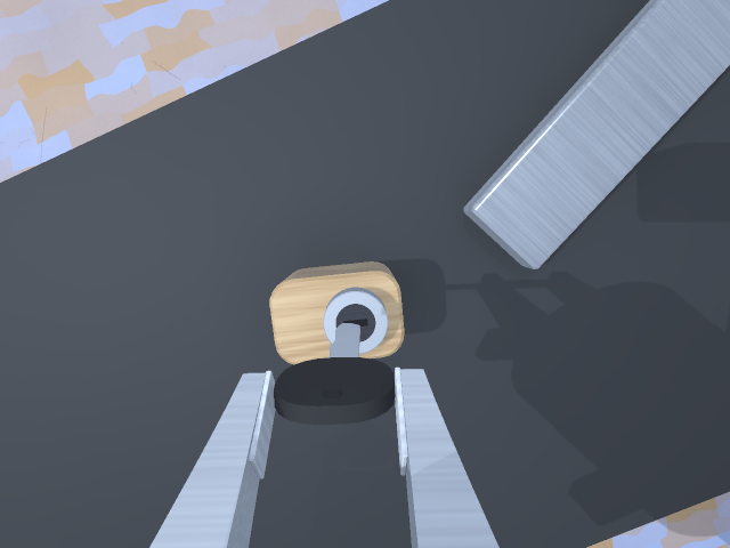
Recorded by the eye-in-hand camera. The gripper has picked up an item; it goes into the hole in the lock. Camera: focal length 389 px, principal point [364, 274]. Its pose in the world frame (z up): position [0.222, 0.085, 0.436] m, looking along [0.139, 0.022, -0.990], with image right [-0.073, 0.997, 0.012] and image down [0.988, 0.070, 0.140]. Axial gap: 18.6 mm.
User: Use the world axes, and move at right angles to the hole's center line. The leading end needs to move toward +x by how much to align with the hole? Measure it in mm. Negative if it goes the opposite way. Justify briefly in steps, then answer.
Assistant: Move to the right ≈ 2.7 mm, along [-0.07, 1.00, 0.00]
Move toward the bottom of the picture ≈ 3.9 mm, along [1.00, 0.07, 0.00]
x: 2.7 × -0.07 + 3.9 × 1.0 = 3.7 mm
Answer: 3.7
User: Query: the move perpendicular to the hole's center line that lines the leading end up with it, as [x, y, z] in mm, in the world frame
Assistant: [3.7, 3.0, 0.0]
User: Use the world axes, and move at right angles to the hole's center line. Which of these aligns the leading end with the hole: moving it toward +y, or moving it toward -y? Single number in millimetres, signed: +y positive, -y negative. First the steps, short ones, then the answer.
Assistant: Move to the right ≈ 2.7 mm, along [-0.07, 1.00, 0.00]
Move toward the bottom of the picture ≈ 3.9 mm, along [1.00, 0.07, 0.00]
y: 2.7 × 1.0 + 3.9 × 0.07 = 3.0 mm
Answer: 3.0
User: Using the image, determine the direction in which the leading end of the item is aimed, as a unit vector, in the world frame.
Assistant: [0.00, 0.02, -1.00]
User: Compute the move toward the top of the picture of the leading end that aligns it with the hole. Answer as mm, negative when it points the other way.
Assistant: -3.9
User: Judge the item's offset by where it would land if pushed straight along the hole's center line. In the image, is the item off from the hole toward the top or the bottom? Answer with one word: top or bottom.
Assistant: top
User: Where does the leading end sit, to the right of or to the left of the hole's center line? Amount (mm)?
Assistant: Left, 2.7 mm
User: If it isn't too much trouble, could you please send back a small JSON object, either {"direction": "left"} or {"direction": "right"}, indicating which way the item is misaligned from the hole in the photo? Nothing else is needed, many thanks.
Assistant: {"direction": "left"}
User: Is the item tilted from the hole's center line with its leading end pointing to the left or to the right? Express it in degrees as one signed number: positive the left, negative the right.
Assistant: -1
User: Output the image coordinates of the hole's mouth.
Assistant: [355, 323]
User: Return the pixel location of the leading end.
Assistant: [346, 326]
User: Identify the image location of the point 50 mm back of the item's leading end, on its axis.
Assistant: [333, 398]
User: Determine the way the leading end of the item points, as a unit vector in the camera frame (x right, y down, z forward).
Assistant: [0.00, -0.14, 0.99]
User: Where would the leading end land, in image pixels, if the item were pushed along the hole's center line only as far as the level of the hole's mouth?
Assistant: [348, 313]
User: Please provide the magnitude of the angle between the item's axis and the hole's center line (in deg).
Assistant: 1 degree
